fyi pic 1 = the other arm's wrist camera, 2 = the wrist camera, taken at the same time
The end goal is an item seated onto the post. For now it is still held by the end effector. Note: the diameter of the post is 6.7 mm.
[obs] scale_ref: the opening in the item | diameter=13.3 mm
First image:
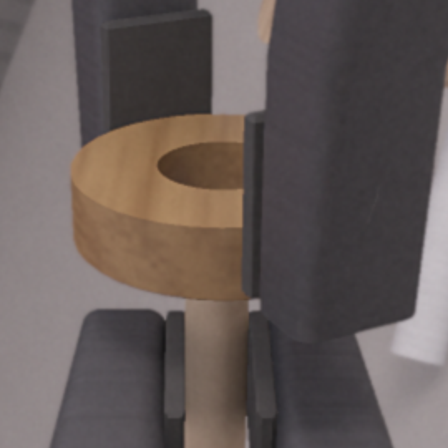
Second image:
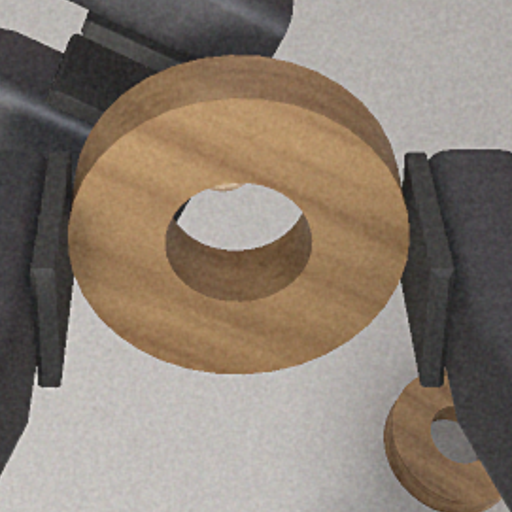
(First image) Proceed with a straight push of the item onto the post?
Yes. It's lined up and straight, so slide it straight on.
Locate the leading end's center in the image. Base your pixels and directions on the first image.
(222, 233)
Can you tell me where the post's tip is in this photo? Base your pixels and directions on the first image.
(217, 259)
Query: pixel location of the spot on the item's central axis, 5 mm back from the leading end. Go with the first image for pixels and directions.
(222, 188)
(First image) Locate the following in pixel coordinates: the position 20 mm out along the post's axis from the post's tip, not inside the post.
(219, 74)
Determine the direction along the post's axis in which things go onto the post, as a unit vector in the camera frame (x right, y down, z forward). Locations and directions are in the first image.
[0.00, 0.91, 0.41]
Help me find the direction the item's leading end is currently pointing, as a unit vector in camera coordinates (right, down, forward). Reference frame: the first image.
[0.01, 0.92, 0.40]
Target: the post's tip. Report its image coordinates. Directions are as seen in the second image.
(222, 170)
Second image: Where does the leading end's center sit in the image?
(236, 193)
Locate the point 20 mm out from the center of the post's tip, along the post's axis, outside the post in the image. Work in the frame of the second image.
(222, 307)
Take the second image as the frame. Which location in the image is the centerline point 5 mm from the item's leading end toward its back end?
(237, 226)
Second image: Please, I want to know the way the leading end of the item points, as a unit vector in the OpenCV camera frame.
[0.00, -0.45, 0.89]
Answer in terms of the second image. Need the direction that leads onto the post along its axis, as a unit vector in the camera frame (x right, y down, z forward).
[0.01, -0.45, 0.89]
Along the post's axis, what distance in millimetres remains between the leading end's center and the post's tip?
2.2 mm
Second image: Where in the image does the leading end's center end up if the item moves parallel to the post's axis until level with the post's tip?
(236, 180)
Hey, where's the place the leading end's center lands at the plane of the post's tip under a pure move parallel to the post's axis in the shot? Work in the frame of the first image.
(221, 252)
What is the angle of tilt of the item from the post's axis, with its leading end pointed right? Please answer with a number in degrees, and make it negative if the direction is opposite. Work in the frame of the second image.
-1
